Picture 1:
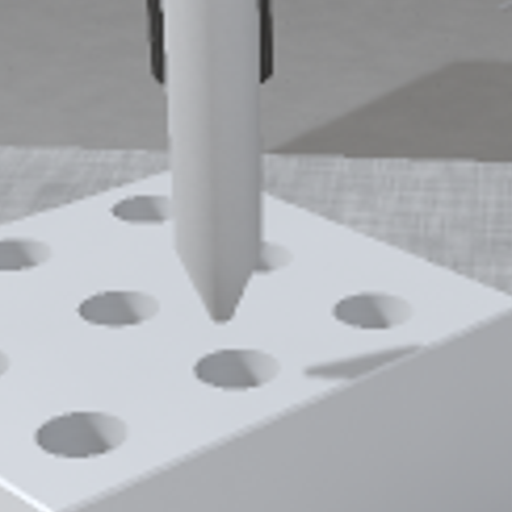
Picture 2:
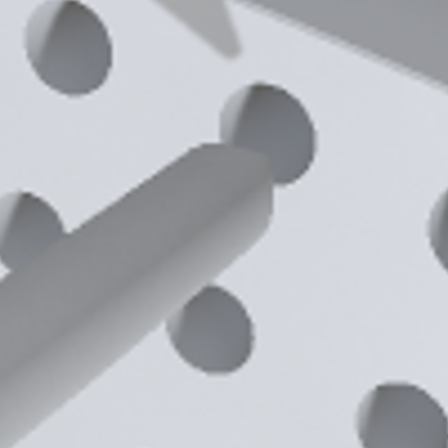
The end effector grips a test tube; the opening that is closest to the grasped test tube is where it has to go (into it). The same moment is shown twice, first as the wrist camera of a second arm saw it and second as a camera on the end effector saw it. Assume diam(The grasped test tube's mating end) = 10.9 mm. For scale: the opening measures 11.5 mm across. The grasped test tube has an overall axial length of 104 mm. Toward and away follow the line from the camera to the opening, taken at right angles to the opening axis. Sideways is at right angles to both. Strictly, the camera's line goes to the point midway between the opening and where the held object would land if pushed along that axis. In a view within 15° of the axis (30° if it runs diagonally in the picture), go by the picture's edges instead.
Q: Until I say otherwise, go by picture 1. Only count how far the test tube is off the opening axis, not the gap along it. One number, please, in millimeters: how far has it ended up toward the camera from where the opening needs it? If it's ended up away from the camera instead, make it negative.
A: +2.7 mm
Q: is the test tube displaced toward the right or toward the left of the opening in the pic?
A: toward the left
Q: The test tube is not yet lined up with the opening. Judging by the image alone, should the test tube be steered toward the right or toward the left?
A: Toward the right
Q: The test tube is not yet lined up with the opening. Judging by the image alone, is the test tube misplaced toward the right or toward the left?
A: Toward the left
